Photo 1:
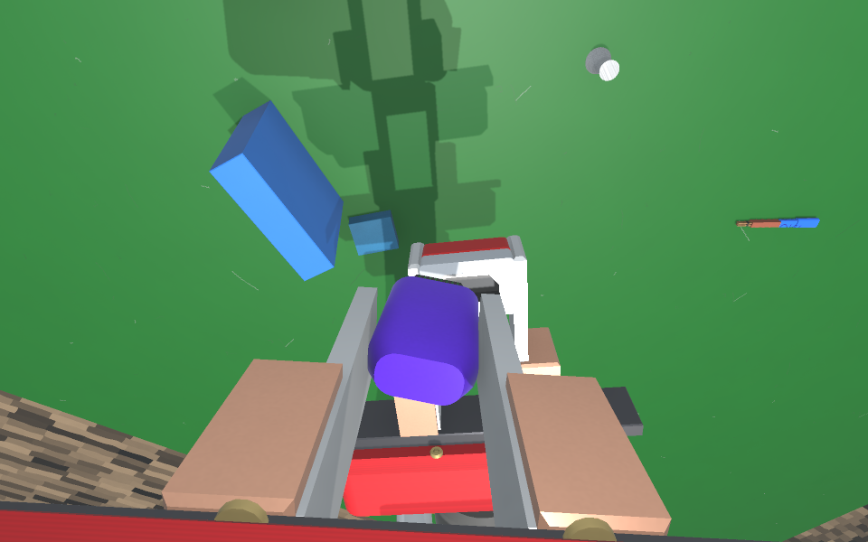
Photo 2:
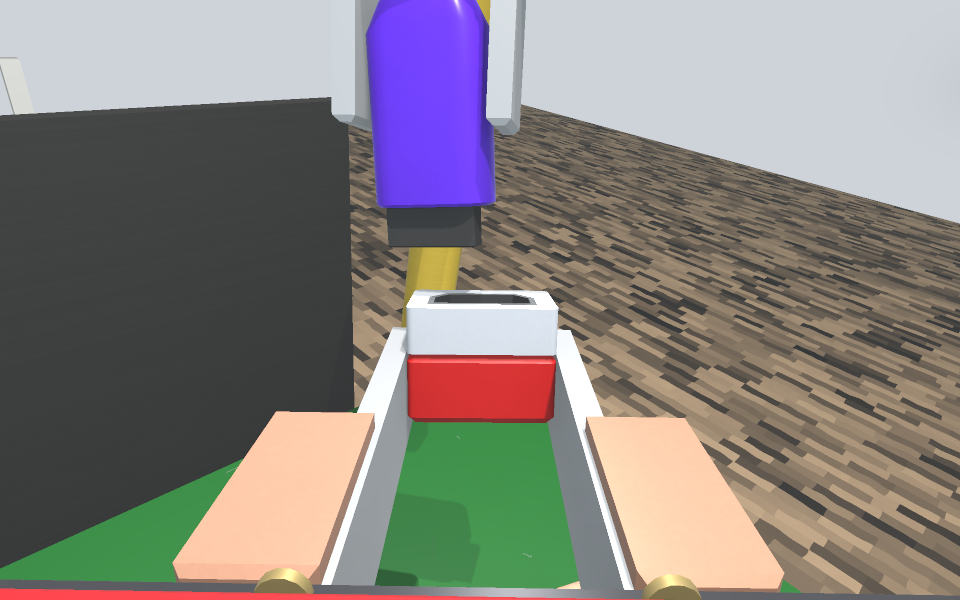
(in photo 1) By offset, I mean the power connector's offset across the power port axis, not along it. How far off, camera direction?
3.8 mm too close to the camera.

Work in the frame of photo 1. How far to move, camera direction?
3.8 mm away from the camera.

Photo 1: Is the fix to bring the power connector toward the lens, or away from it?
Away from the lens, 3.8 mm.

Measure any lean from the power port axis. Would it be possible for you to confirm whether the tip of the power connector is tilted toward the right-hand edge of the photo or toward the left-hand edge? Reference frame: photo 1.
It is tilted toward the right-hand edge.

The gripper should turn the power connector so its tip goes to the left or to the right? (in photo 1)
So the tip goes to the left.

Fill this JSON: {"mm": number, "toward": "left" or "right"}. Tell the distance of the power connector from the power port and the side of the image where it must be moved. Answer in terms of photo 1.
{"mm": 9.8, "toward": "right"}

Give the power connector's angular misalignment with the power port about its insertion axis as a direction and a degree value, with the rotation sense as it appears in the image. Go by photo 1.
clockwise 16 deg

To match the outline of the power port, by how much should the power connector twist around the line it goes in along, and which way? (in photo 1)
Anticlockwise, 16°.
